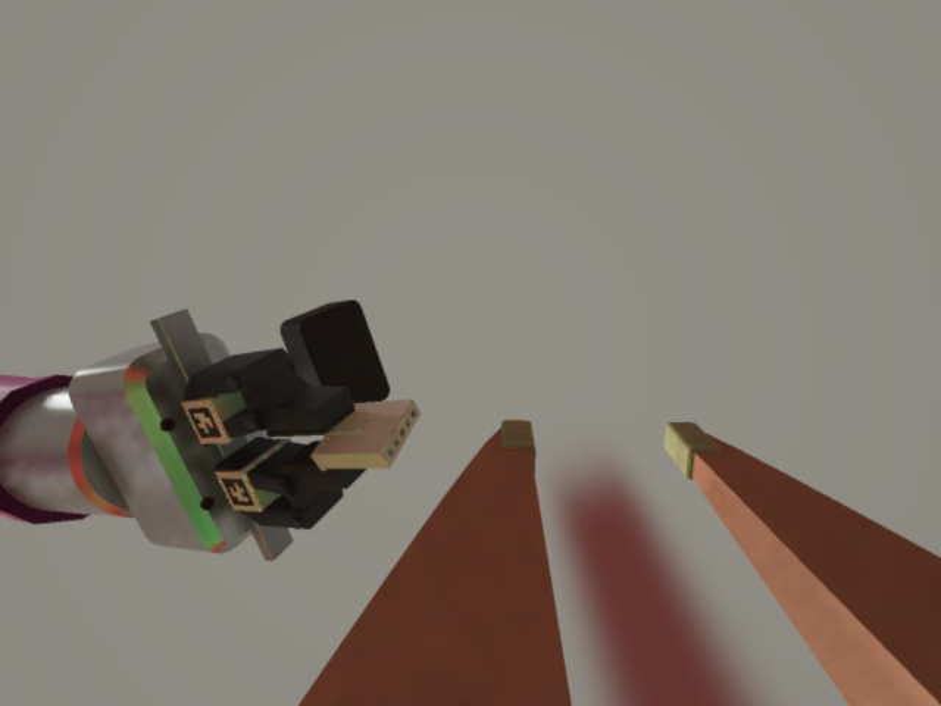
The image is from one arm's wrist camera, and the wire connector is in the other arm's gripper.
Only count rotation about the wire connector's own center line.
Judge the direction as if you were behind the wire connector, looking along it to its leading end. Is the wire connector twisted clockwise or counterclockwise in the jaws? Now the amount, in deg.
clockwise, 15°
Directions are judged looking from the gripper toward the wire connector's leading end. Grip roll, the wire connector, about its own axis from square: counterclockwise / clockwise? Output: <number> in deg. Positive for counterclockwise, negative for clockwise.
-15
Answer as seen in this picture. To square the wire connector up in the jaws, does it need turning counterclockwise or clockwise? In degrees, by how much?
clockwise, 15°
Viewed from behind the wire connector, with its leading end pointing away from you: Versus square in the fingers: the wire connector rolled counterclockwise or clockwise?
clockwise
